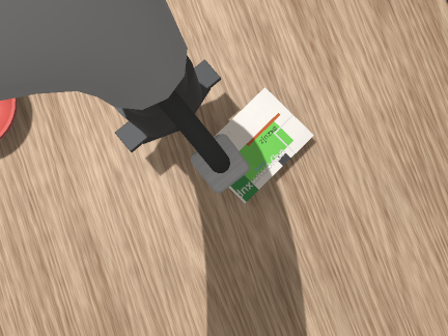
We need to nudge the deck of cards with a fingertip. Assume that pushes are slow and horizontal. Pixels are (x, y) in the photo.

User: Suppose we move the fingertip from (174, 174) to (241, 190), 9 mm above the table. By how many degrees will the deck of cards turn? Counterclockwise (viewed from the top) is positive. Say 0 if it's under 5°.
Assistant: 20
